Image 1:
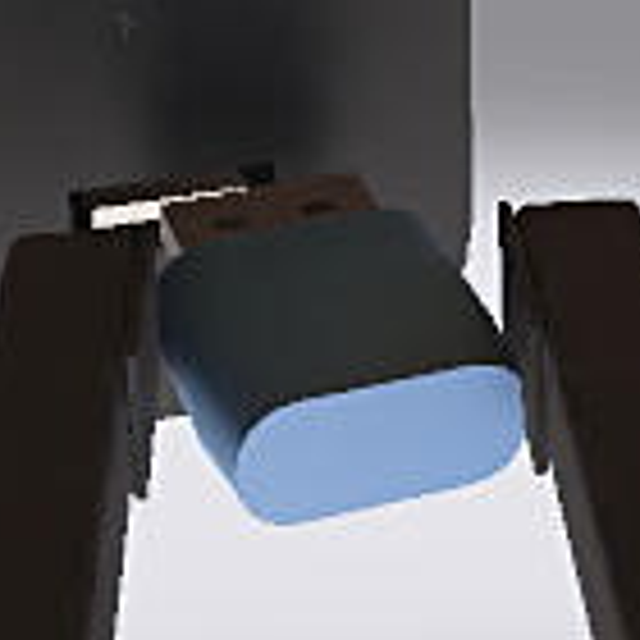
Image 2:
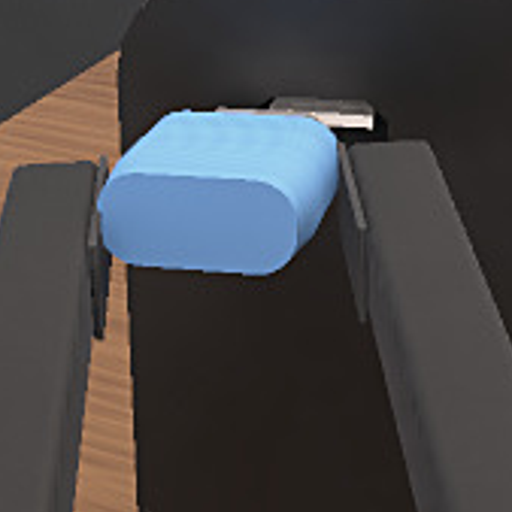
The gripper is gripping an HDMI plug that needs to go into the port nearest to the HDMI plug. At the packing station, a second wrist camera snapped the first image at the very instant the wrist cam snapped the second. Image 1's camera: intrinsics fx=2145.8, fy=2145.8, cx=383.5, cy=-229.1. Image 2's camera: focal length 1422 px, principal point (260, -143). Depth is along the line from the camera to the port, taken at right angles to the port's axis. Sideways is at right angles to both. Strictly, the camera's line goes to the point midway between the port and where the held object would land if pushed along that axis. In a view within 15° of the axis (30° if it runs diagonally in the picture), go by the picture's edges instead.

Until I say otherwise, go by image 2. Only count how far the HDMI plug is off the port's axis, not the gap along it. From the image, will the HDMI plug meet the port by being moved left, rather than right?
No
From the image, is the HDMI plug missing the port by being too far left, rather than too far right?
Yes
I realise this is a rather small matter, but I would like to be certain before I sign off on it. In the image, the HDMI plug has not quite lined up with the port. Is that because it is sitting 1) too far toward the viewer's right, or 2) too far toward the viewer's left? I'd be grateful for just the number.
2
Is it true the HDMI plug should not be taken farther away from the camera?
Yes
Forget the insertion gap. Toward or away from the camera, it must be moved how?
Toward the camera
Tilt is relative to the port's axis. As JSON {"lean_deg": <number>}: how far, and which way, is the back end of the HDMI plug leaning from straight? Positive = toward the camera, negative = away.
{"lean_deg": 6}
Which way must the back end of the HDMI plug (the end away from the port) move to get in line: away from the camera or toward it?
Away from the camera
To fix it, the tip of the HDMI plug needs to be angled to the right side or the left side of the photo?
It needs to be angled to the left side.
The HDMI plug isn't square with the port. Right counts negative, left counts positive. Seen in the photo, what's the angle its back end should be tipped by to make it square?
-4°
